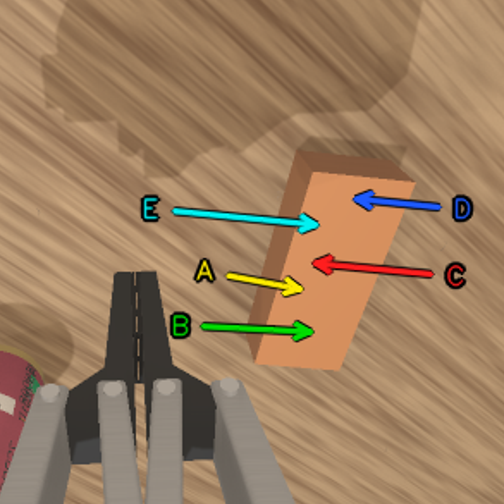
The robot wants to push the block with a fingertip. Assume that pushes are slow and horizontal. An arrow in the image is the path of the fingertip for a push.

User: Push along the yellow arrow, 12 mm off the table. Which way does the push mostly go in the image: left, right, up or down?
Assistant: right

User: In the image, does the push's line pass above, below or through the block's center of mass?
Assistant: Below it

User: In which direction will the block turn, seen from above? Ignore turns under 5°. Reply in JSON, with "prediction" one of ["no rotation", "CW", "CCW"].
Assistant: {"prediction": "CCW"}
